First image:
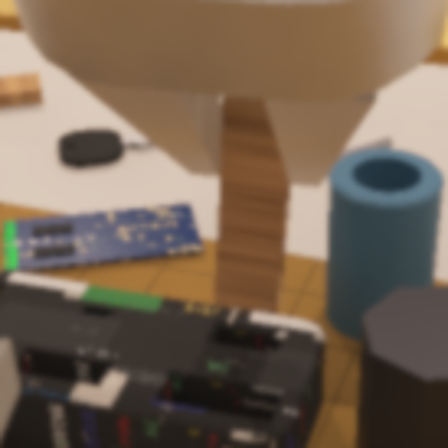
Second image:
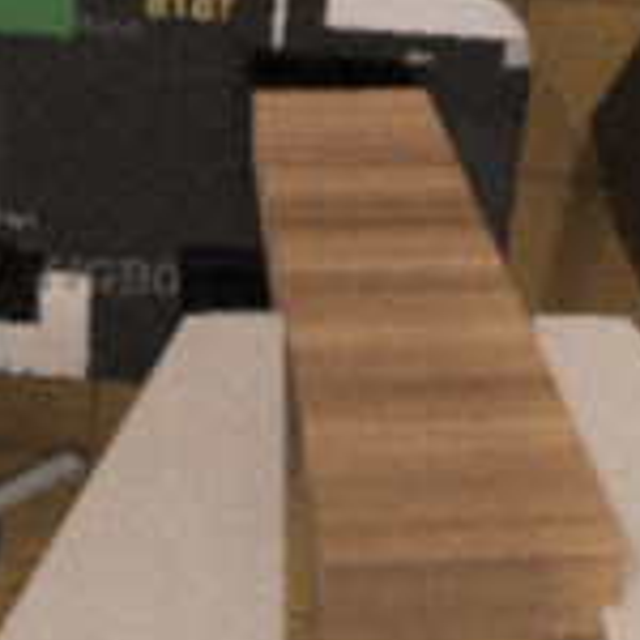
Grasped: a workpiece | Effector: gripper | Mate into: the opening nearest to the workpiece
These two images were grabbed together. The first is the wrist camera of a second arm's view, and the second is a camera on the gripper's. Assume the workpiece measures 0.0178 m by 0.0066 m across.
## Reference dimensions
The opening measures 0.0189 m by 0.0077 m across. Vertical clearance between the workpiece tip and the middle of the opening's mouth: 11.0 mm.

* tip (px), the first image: (247, 303)
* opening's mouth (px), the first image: (246, 337)
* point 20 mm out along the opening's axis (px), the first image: (245, 279)
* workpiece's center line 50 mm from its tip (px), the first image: (258, 149)
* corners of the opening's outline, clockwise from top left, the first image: (218, 323), (282, 334), (275, 350), (210, 339)
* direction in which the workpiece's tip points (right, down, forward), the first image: [-0.05, 0.79, 0.61]
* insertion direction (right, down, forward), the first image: [0.02, 0.81, 0.59]
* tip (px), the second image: (338, 119)
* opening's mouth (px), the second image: (334, 93)
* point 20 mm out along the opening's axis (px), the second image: (340, 163)
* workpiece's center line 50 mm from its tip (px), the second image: (410, 373)
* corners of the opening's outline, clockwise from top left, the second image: (251, 54), (422, 66), (415, 131), (246, 119)
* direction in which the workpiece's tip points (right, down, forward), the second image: [-0.07, -0.37, 0.93]
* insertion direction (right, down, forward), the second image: [0.00, -0.36, 0.93]
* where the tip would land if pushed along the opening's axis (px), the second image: (335, 83)
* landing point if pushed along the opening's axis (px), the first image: (247, 334)
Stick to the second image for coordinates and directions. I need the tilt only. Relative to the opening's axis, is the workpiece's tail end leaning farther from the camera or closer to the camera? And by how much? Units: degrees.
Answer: farther, 1°
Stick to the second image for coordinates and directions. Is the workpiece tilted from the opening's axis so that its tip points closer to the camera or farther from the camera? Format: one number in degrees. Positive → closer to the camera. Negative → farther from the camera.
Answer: 1
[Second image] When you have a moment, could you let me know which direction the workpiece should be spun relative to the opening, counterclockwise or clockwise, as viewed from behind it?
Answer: Clockwise
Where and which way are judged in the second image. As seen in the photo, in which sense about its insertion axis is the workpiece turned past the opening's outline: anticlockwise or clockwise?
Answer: anticlockwise
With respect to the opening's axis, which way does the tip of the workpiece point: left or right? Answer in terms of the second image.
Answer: left
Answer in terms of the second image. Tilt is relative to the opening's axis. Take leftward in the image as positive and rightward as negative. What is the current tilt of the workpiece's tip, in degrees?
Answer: 4°
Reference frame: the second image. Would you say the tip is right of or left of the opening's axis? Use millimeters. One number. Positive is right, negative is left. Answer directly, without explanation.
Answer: 0.2
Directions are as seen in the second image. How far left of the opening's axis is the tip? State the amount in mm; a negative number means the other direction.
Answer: -0.2
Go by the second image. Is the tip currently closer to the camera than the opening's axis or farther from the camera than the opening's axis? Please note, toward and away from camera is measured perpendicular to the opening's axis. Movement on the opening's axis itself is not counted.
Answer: closer
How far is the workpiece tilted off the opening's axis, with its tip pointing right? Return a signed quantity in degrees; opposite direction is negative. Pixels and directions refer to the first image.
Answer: -4
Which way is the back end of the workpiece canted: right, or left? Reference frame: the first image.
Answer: It's canted right.
